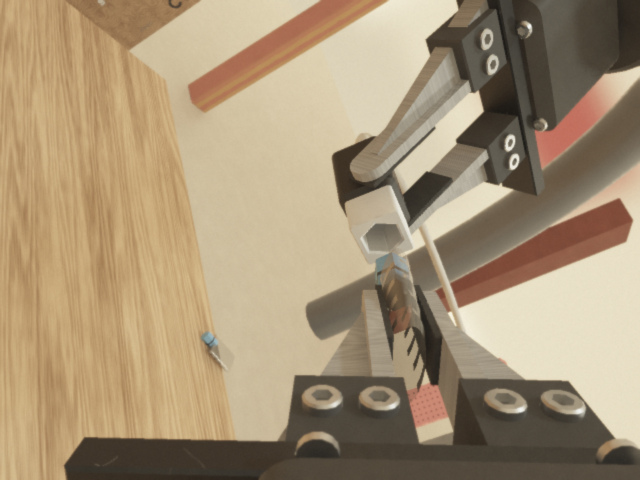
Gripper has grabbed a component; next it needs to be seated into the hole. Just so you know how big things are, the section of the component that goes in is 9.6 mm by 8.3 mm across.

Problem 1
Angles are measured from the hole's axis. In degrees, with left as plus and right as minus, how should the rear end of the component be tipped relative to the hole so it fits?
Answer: -3°
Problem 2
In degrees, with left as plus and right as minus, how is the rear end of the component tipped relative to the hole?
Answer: +3°
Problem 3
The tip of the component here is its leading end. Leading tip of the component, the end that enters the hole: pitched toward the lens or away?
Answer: Away
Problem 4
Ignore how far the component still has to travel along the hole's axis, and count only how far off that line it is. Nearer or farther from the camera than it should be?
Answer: farther
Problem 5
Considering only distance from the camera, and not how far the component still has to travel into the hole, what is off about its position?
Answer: It is too far from the camera
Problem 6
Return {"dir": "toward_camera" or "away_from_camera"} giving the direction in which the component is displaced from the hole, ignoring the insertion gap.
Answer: {"dir": "away_from_camera"}
